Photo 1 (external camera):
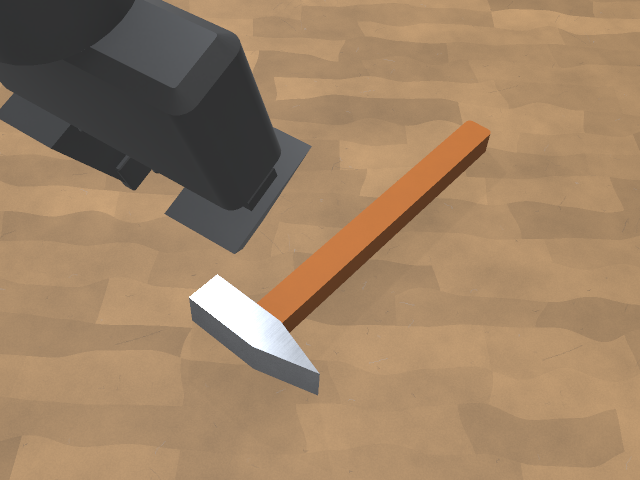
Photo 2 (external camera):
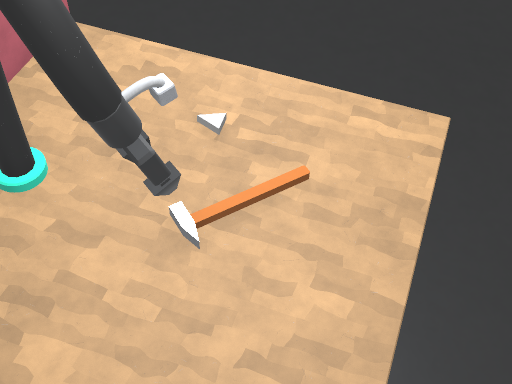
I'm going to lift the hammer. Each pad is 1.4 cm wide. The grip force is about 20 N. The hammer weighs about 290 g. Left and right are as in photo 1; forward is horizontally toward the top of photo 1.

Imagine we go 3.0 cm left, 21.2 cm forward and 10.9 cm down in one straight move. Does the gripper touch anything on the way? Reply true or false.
false
